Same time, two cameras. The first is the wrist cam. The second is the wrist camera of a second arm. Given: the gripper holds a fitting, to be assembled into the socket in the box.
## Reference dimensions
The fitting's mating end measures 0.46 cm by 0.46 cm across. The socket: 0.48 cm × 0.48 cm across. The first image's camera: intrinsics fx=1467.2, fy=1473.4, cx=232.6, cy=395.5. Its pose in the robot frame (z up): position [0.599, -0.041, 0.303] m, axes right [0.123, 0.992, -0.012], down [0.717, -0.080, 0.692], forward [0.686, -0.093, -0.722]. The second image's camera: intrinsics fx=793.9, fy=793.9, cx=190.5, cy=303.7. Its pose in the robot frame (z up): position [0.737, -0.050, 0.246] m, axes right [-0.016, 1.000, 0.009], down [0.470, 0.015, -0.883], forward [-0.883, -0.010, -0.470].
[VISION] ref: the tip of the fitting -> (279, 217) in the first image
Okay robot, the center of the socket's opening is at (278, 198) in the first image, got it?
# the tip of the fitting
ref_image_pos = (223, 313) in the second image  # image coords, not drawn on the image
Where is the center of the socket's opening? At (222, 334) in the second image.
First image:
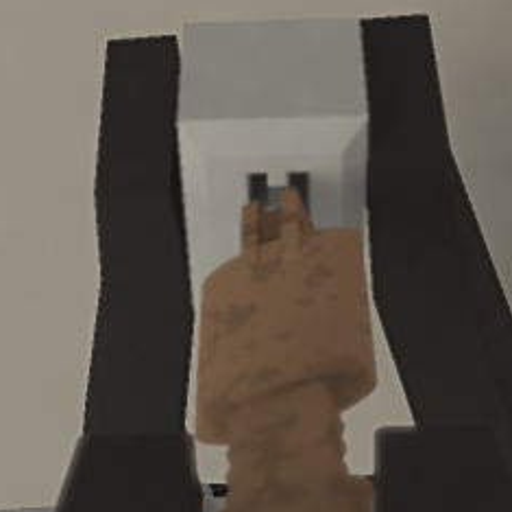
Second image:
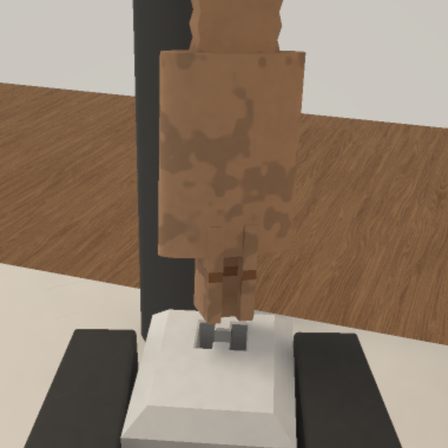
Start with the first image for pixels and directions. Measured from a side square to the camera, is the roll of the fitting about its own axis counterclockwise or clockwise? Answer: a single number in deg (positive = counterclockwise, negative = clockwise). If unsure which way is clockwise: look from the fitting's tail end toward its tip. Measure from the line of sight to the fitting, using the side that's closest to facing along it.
20.8
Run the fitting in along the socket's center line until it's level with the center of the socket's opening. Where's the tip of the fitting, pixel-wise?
(278, 198)
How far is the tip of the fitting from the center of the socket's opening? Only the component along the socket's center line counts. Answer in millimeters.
2.5 mm
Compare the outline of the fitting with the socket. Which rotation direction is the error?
Counterclockwise
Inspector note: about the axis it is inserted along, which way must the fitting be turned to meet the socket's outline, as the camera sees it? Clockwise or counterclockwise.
clockwise
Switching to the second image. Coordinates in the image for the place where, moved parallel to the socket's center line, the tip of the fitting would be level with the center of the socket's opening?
(222, 334)
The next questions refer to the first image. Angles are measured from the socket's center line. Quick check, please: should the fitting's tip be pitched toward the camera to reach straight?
Yes
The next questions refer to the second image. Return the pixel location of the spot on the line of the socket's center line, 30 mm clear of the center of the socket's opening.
(231, 15)
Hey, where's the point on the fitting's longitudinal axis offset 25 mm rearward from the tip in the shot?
(234, 42)
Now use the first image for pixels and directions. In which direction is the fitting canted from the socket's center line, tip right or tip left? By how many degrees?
left, 0.3 deg
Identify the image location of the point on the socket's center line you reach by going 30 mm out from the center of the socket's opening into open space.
(283, 485)
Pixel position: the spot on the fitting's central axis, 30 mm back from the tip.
(286, 466)
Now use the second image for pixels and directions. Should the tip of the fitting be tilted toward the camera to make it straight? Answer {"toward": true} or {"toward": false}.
{"toward": false}
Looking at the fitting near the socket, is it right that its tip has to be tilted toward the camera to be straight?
No
